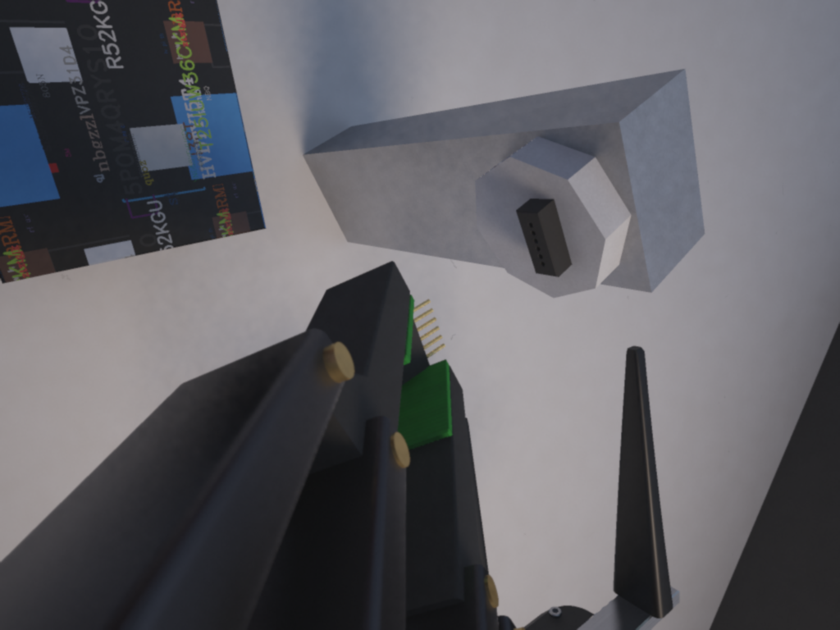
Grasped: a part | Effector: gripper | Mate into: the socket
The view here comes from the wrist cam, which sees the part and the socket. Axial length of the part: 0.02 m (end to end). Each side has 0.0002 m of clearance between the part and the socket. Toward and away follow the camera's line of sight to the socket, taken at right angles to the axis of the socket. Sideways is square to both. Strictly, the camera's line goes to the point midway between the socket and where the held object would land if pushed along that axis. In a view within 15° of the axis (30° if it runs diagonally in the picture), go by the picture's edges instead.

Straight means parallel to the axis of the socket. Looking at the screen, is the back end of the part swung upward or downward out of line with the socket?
upward
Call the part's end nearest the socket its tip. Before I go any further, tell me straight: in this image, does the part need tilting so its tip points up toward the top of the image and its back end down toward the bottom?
Yes
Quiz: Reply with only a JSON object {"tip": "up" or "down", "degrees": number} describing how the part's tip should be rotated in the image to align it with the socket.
{"tip": "up", "degrees": 7}
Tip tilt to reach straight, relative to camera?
6° toward the camera.
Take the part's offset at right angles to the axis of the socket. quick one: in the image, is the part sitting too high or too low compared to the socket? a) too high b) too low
a
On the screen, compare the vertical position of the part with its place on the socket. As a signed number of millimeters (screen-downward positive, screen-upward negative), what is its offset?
-2 mm
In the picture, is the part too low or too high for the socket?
It's too high in the picture.
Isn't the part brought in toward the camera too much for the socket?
No
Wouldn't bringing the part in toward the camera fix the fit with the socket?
Yes
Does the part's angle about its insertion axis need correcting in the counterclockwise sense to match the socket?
No.
